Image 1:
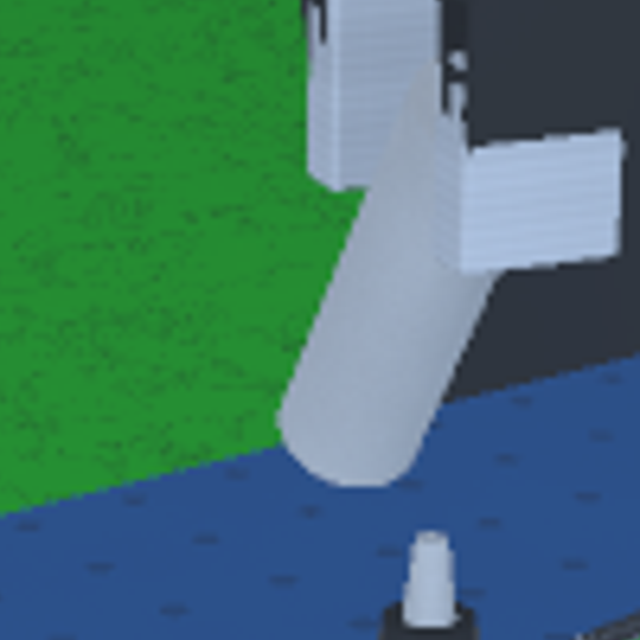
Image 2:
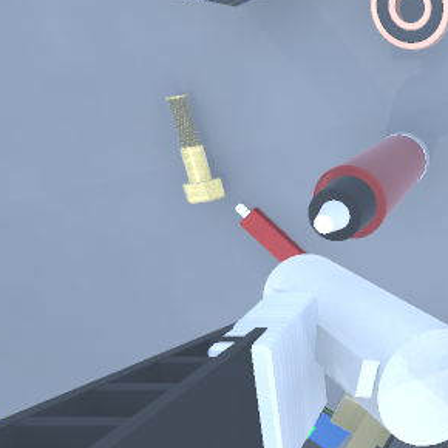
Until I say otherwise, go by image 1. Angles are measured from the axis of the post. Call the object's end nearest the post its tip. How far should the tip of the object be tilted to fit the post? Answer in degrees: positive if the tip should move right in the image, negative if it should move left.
+15°

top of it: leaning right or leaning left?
right

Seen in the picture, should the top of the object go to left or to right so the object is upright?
left

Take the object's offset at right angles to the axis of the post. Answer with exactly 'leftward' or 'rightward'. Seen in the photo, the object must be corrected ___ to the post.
rightward

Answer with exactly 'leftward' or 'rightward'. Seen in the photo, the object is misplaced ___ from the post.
leftward

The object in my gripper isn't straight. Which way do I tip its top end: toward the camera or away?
Away from the camera.

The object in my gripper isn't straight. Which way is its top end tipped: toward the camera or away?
Toward the camera.

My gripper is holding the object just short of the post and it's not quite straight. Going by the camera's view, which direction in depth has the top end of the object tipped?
Toward the camera

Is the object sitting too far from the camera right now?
No

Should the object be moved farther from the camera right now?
Yes
